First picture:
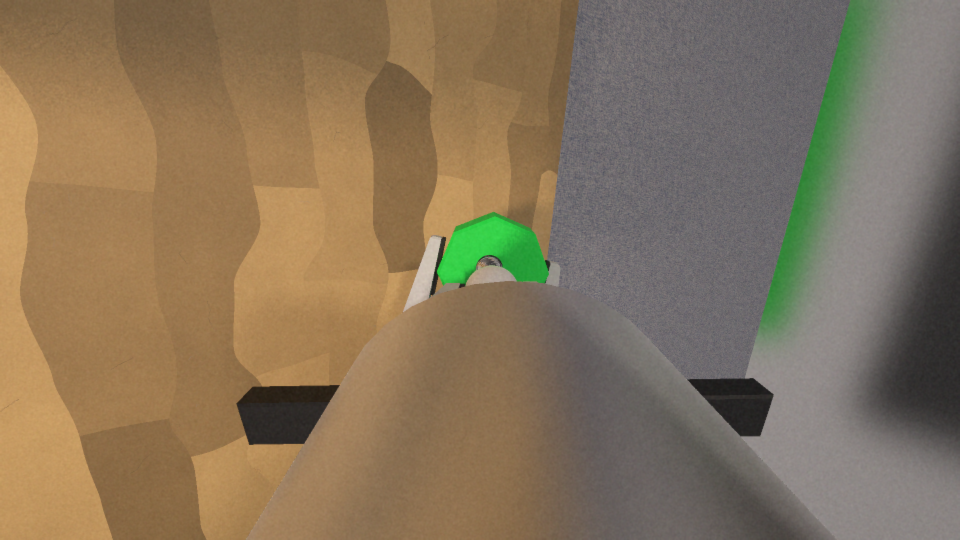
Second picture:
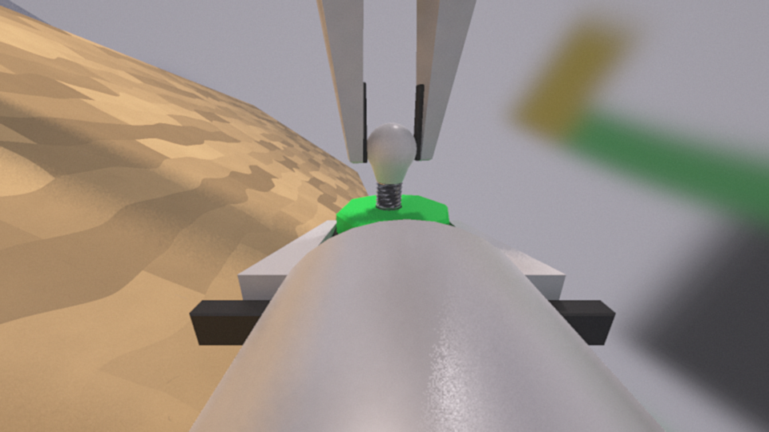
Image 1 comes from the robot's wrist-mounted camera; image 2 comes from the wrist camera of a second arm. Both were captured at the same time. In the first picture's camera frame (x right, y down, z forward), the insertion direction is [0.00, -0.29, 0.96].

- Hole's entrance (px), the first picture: (489, 267)
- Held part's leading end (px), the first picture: (489, 268)
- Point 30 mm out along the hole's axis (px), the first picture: (491, 291)
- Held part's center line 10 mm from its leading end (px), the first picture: (490, 276)
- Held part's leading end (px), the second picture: (388, 204)
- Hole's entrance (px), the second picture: (388, 206)
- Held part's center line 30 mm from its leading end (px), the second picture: (391, 137)
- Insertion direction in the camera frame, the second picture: [0.00, 0.94, 0.35]
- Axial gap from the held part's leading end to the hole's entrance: 0.7 mm
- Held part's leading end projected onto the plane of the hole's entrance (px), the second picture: (388, 206)
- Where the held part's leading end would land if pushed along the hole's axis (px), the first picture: (488, 267)

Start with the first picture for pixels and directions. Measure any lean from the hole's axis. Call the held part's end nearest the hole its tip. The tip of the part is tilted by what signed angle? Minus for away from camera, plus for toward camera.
+5°

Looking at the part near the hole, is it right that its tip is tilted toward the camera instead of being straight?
Yes

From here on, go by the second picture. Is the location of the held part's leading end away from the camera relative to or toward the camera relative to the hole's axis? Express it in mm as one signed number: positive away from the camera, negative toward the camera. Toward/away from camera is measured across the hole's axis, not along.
0.1
